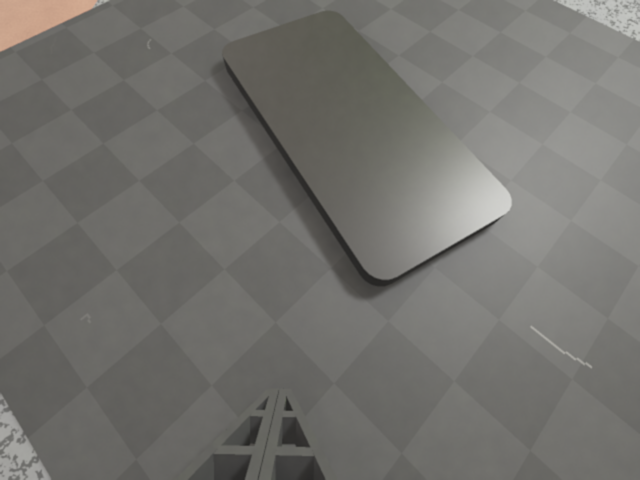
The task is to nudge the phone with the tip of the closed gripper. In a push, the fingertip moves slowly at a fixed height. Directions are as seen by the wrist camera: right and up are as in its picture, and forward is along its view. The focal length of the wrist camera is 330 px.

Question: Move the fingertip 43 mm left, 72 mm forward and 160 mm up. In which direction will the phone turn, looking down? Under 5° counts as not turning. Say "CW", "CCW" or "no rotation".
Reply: no rotation

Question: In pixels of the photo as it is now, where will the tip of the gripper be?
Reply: (213, 25)
